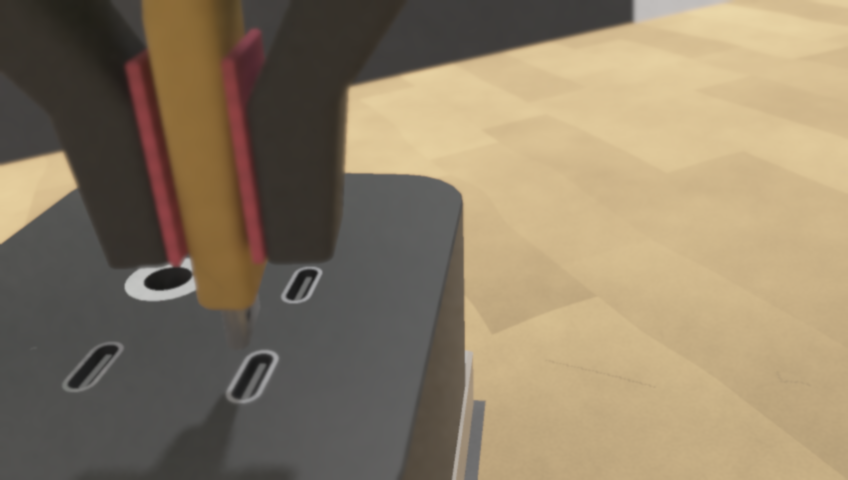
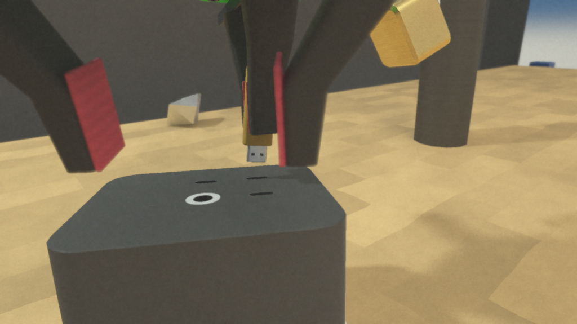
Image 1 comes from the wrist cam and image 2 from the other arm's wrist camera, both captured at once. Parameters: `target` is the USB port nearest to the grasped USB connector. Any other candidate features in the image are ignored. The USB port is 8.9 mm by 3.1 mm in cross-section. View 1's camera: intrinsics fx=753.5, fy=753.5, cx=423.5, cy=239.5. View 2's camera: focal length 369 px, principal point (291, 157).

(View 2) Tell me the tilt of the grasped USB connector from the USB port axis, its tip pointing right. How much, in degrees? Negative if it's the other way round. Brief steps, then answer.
Tip at (256, 161)
10 mm back along its center line: (257, 137)
If it were straight, that would be at (255, 137)
The difference has a component of 2.5 px right
At about 2.47 px/mm, that's 2.5 / 2.47 = 1.0 mm
Its tail end leans asin(1.0 / 10) = 6° that way, so its tip points left
So: -6

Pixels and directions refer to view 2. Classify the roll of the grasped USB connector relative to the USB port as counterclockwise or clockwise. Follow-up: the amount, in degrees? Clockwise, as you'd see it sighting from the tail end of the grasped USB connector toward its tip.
Counterclockwise, 8 deg

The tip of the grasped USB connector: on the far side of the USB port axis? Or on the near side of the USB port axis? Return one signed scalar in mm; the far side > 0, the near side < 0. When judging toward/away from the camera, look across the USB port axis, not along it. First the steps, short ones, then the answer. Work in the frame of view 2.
View 2: tip at (256, 161), USB port at (257, 178)
View 1: tip at (244, 326), USB port at (253, 375)
Let g be the gap along the axis, d the offset away from view 2's camera, and s the offset to the right in view 2
s ≈ 0.1 mm
In view 2 it looks 6.8 mm out along the axis: 0.96 g + 0.29 d = 6.8
In view 1 it looks 0.0 mm across the axis (right is positive): 0.88 d - 0.48 s = 0.0
Solving: g = 7.1 mm, d = 0.1 mm
So: +0.1

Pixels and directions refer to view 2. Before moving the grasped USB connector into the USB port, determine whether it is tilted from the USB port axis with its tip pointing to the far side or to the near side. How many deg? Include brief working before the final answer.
If it were straight, the grasped USB connector would be seen about 76° from end-on
It's seen about 80° from end-on
Its tail end leans 80 - 76 = 4° to the far side, so its tip points to the near side
So: Near side, 4 deg

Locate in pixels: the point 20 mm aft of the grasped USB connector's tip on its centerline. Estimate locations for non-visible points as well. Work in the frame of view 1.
(220, 172)

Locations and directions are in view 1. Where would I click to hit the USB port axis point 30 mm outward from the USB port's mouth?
(210, 134)

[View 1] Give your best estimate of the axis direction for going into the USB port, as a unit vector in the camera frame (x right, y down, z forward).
[0.04, 0.88, 0.47]

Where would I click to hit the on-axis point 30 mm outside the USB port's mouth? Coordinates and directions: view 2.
(253, 105)

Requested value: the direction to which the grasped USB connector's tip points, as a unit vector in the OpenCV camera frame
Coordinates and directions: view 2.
[-0.07, 0.99, 0.15]

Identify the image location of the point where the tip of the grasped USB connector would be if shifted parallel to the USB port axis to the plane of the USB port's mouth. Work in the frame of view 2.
(257, 178)

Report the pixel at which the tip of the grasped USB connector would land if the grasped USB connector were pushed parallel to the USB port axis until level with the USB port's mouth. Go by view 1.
(253, 376)
